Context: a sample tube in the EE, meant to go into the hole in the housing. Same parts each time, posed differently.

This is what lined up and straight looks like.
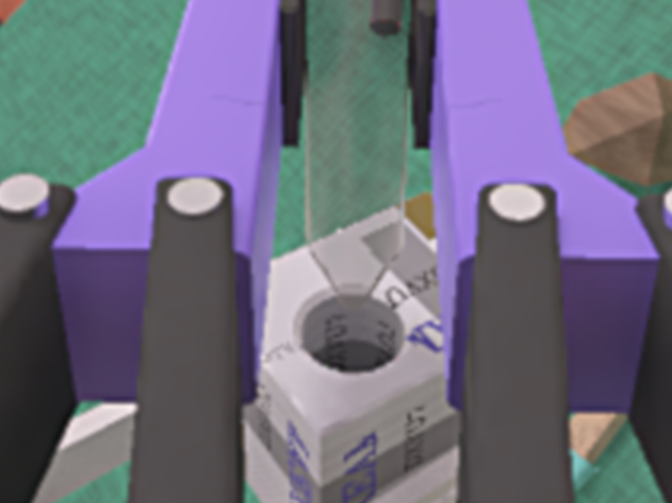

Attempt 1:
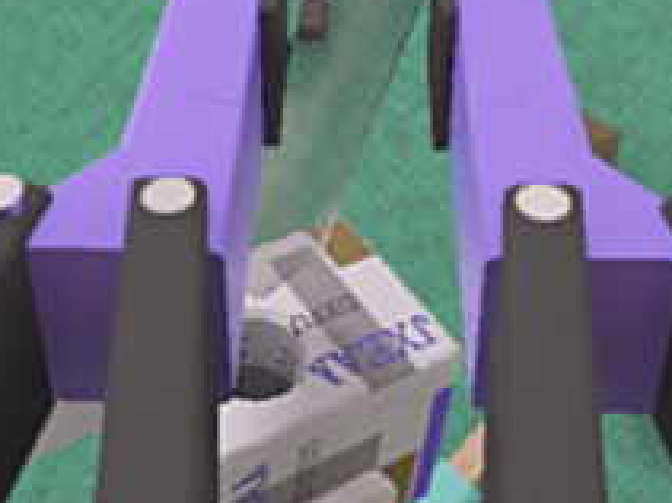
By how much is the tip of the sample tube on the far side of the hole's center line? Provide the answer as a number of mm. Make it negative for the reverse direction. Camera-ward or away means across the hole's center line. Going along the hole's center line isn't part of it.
5.5

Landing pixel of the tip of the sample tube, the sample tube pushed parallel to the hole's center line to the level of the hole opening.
(252, 324)

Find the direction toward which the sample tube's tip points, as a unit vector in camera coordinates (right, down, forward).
[-0.29, 0.80, 0.53]

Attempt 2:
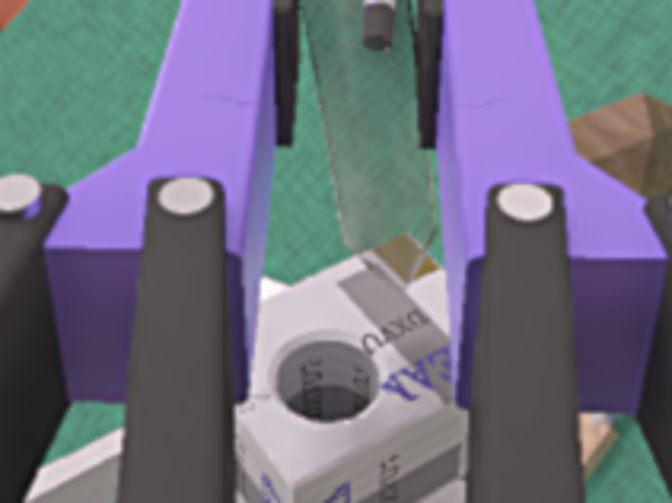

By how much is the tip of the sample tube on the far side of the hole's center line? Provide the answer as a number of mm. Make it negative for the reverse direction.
7.8

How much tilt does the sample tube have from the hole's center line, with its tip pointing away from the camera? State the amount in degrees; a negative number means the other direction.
4.1

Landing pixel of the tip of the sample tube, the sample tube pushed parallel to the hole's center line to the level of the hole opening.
(395, 336)

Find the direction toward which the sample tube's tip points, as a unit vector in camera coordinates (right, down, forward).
[0.13, 0.79, 0.60]

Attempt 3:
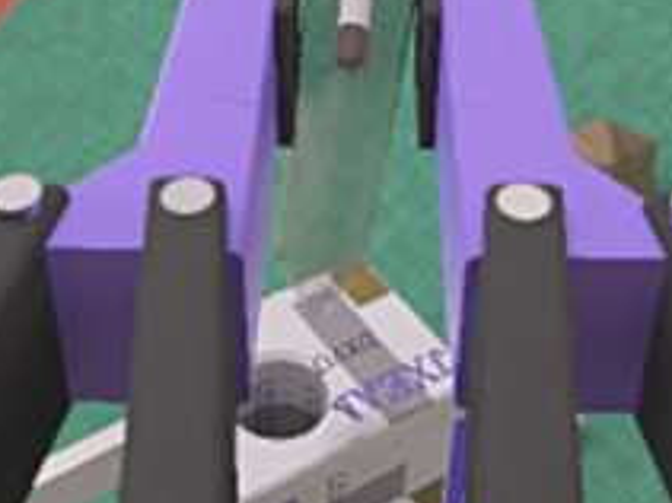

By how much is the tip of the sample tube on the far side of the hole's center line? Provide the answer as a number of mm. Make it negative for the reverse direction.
-1.7

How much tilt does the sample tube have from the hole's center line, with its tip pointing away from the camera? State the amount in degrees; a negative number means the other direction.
-1.9

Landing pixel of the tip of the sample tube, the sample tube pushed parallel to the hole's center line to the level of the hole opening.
(311, 403)

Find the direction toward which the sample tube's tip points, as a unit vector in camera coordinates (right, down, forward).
[-0.12, 0.85, 0.51]

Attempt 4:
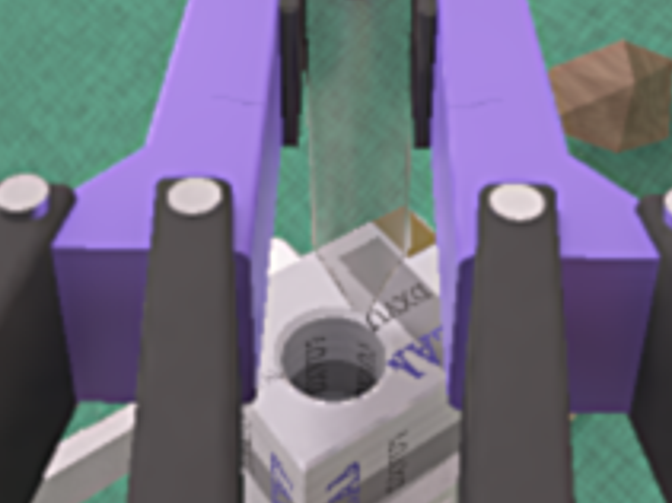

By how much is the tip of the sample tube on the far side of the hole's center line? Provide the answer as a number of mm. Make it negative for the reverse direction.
2.6

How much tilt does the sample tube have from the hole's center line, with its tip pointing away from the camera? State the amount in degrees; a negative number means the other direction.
-3.7

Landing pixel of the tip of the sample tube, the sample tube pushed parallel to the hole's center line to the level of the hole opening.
(361, 339)

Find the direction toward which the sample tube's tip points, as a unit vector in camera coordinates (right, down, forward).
[0.02, 0.84, 0.54]

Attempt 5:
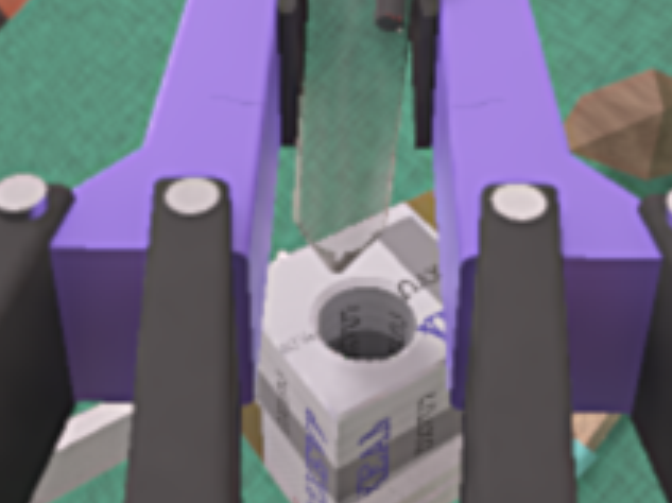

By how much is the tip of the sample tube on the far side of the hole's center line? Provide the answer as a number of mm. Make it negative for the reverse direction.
0.4

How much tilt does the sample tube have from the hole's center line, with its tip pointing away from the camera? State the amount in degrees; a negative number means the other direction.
8.4

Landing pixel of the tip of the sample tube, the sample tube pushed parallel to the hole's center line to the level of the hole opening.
(336, 315)

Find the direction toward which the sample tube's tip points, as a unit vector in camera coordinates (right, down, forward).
[-0.05, 0.74, 0.68]

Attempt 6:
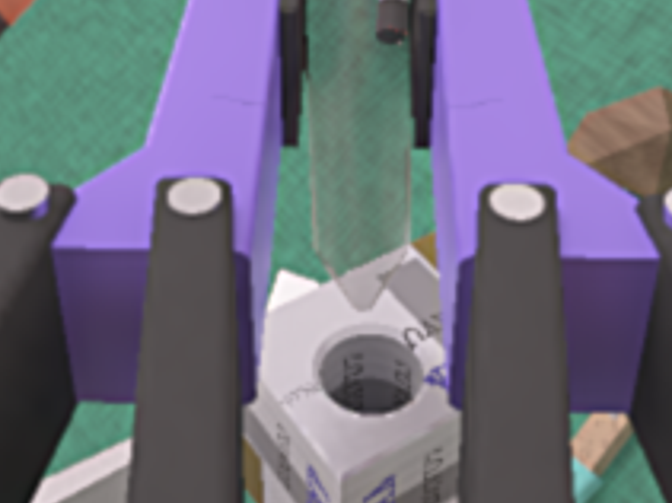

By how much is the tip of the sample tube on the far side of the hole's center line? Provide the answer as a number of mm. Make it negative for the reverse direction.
1.9

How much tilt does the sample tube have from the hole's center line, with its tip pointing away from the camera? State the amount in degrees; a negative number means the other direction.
-0.8

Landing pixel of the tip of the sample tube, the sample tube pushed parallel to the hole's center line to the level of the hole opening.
(361, 358)

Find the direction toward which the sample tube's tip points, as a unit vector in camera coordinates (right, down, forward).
[0.02, 0.84, 0.55]

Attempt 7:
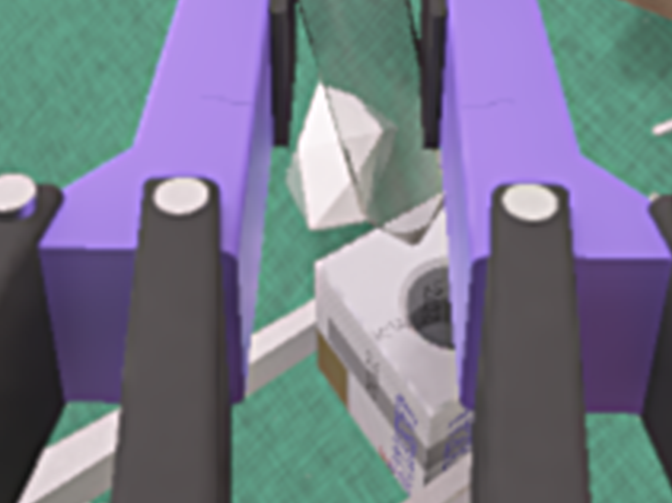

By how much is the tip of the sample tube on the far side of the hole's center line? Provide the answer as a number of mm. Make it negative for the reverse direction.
1.2

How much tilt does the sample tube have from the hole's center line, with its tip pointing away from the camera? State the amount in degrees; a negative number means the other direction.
3.5

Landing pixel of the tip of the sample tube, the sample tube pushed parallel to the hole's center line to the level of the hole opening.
(408, 291)

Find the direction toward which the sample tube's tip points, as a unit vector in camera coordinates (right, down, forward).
[0.18, 0.65, 0.74]
